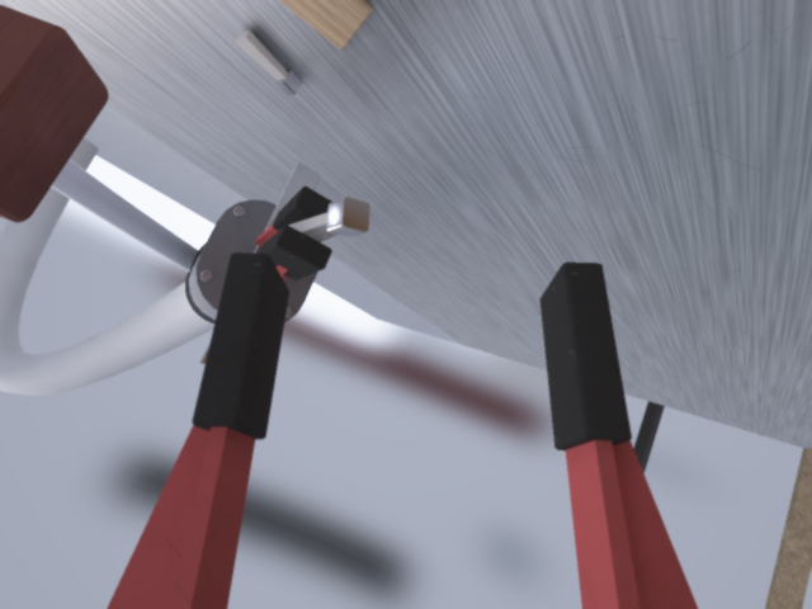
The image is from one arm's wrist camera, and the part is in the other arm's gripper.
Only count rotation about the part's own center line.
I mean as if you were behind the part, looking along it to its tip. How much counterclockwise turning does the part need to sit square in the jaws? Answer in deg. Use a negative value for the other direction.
19
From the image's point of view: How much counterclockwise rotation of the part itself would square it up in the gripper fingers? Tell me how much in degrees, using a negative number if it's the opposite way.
-19
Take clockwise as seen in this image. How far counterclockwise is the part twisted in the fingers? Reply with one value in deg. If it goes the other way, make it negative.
19
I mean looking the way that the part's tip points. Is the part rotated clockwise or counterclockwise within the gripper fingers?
Clockwise
